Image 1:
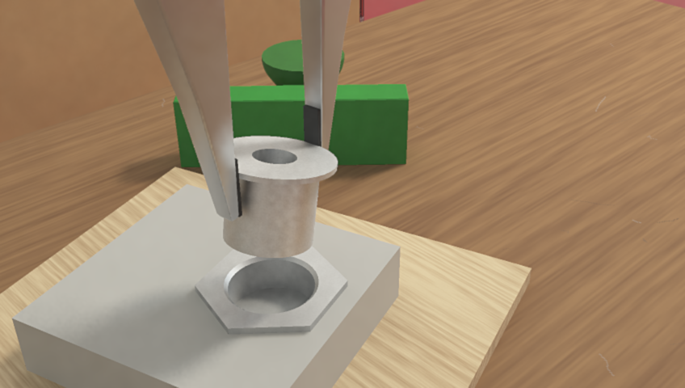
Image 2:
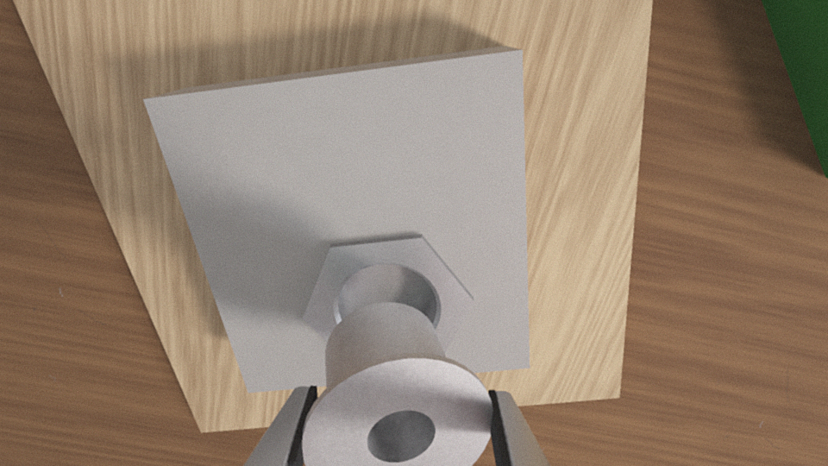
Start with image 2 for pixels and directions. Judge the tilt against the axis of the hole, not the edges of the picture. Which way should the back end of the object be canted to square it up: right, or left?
It should be canted left.
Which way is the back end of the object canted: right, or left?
It's canted right.
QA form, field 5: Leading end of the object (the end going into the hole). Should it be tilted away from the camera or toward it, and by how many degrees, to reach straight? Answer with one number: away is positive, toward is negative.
-2°
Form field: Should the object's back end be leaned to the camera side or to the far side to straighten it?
The back end should be leaned 2° to the far side.
